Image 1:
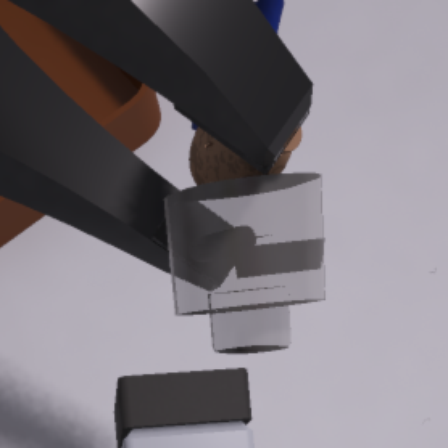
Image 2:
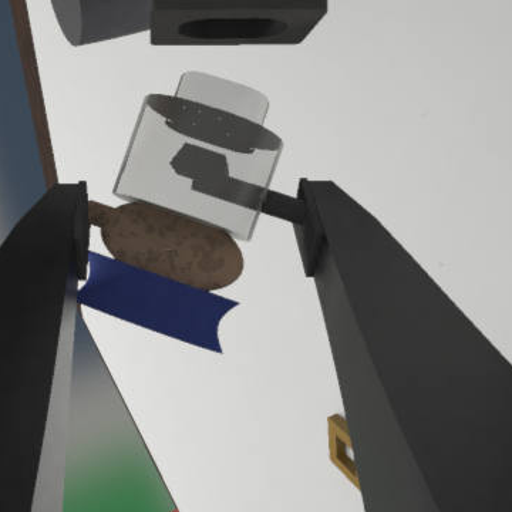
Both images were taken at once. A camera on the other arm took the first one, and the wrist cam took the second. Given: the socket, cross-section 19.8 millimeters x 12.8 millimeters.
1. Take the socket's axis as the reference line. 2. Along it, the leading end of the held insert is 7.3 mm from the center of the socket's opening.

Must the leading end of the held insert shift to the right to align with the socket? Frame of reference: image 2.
yes
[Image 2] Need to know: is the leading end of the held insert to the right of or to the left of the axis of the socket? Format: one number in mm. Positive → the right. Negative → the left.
-1.2
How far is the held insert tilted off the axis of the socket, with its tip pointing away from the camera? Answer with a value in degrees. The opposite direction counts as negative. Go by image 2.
6
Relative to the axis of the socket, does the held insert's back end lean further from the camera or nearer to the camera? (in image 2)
nearer
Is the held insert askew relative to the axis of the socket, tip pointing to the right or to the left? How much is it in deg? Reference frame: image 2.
20 degrees right
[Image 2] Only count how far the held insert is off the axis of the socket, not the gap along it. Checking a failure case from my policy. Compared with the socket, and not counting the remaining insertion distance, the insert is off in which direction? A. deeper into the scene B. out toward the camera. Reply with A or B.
A
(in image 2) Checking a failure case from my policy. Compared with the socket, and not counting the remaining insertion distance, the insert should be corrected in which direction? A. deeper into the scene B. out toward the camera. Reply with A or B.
B
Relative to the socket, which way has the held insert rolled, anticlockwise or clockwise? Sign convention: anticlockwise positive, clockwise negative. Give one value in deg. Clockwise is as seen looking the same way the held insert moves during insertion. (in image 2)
11
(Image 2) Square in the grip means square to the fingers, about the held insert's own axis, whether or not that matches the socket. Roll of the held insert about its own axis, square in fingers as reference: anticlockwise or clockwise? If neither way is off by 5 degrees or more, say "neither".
anticlockwise
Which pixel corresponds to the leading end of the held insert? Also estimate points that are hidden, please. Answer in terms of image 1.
[251, 349]
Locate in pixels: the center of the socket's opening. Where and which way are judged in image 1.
[175, 392]
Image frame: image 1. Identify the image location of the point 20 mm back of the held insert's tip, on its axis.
[243, 234]
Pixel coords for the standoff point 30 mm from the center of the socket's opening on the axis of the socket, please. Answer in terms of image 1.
[160, 232]
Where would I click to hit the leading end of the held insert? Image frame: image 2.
[226, 88]
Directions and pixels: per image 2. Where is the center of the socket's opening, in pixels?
[232, 29]
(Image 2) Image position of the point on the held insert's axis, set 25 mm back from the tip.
[185, 205]
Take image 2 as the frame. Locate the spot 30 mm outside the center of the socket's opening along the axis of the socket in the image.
[233, 199]
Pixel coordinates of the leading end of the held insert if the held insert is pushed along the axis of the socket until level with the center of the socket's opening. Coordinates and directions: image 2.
[225, 50]
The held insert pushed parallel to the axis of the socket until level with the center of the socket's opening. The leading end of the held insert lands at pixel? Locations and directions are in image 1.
[254, 388]
